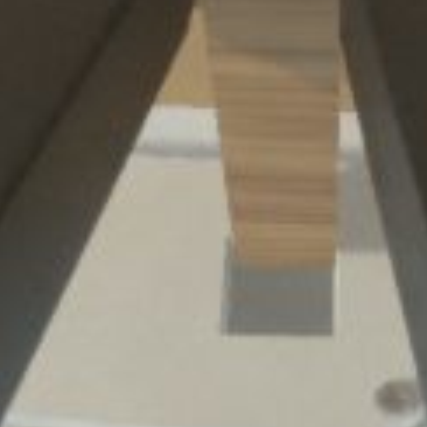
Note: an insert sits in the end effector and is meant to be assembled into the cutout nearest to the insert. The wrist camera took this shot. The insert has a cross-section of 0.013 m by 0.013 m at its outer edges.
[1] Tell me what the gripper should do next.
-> Move the insert 1.7 mm left and 4.2 mm to the near side. Then push it straight in.
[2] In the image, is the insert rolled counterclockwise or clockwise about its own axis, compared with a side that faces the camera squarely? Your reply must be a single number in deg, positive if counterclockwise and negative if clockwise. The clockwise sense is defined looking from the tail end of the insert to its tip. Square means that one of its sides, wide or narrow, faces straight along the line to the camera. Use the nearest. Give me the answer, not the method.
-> -5
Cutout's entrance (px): (280, 285)
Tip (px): (288, 223)
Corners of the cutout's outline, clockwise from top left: (231, 238), (335, 241), (333, 334), (223, 330)
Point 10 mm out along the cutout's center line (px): (278, 255)
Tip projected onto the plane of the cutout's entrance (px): (291, 258)
